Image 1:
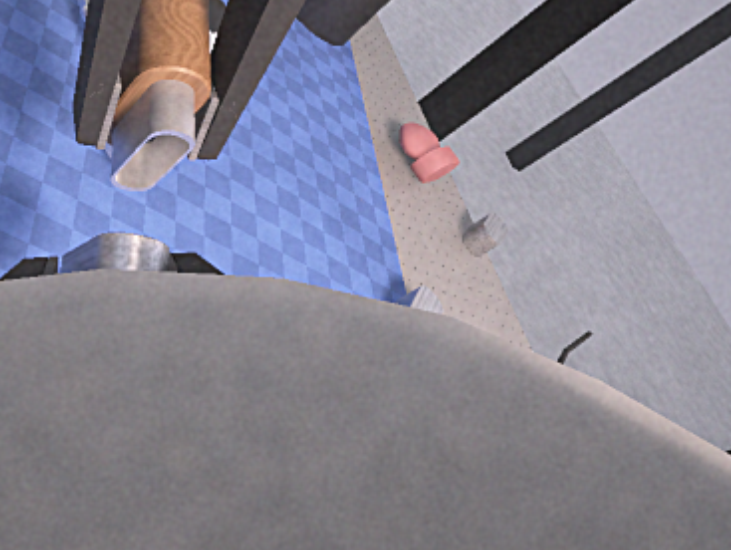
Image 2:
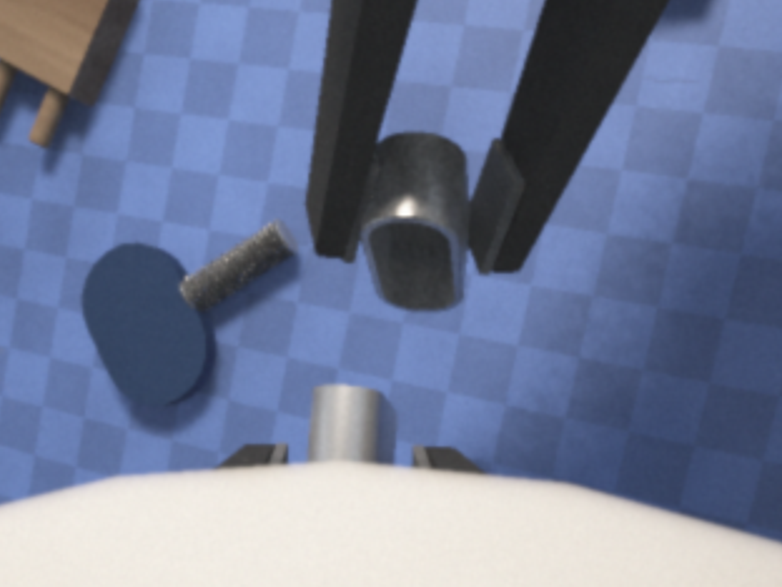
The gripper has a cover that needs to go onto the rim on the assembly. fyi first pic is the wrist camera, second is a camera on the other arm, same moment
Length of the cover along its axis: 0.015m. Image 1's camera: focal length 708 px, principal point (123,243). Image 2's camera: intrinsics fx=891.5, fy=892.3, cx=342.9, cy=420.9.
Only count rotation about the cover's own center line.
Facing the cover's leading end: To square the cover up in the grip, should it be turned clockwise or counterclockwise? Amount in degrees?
24° clockwise
